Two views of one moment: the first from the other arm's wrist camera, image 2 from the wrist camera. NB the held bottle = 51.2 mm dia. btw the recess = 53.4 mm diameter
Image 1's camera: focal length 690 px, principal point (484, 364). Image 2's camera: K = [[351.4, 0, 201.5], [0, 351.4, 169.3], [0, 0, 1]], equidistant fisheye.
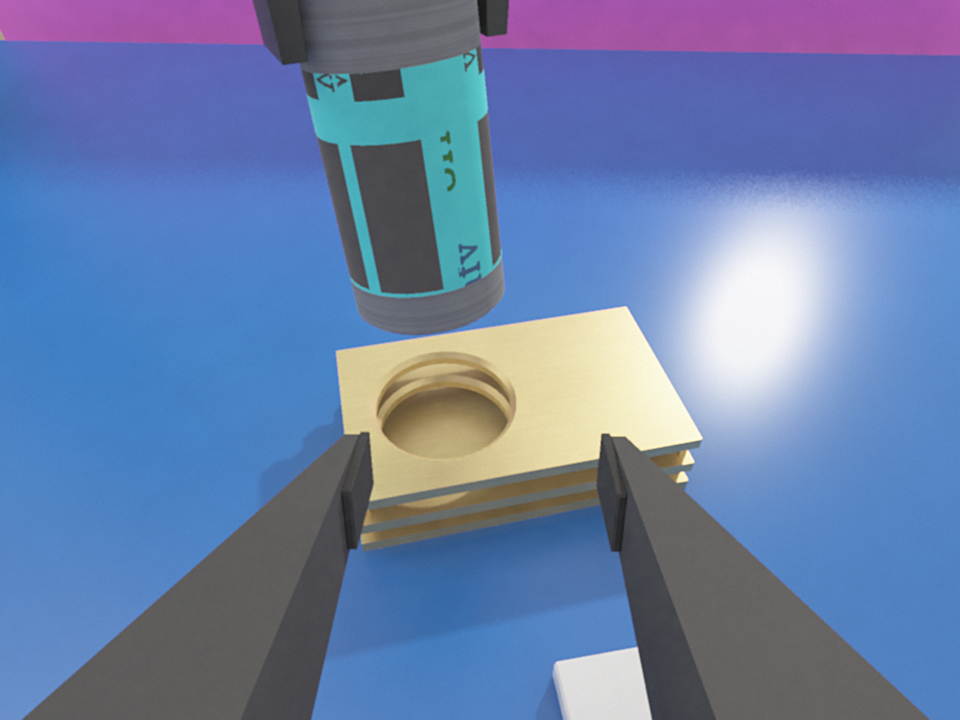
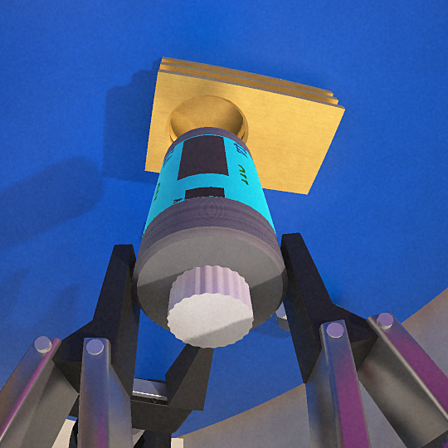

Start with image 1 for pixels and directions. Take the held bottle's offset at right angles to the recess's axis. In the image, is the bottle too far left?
Yes

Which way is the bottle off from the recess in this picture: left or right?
left

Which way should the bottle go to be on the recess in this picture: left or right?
right

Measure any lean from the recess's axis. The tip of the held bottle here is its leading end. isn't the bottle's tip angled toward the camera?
yes

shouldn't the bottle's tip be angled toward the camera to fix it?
no

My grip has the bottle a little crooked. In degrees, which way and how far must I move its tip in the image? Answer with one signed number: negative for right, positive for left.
5°

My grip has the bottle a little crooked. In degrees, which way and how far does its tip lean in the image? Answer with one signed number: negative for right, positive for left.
-5°

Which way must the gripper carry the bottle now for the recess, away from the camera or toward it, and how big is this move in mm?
Toward the camera, 4.4 mm.

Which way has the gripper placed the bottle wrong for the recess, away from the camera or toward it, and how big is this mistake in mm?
Away from the camera, 4.4 mm.

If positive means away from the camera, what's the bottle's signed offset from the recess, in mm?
+4.4 mm
